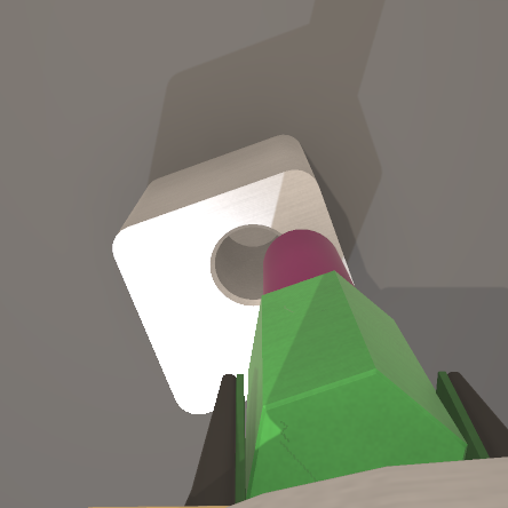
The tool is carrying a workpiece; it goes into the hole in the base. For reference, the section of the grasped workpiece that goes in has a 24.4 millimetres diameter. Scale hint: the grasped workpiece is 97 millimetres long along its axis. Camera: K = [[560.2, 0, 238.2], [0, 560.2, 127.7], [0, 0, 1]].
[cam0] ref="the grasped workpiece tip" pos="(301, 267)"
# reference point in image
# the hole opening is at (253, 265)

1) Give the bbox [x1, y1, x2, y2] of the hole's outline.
[214, 228, 292, 301]

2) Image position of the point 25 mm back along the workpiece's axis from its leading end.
(308, 296)

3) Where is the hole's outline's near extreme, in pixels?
(248, 229)

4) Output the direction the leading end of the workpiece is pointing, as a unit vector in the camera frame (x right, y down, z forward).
[0.04, -0.06, 1.00]

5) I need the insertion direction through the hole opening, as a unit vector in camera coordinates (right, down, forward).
[0.02, -0.18, 0.98]

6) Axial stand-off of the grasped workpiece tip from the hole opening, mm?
2.9 mm

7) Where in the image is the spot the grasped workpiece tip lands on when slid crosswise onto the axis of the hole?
(253, 269)

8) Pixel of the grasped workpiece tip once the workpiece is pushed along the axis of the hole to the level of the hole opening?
(301, 263)

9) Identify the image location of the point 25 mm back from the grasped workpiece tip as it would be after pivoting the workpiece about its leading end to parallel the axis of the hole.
(310, 306)

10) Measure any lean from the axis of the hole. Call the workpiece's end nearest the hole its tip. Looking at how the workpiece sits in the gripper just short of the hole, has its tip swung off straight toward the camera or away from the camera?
Its tip has swung 7° away from the camera.

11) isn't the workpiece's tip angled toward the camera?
no
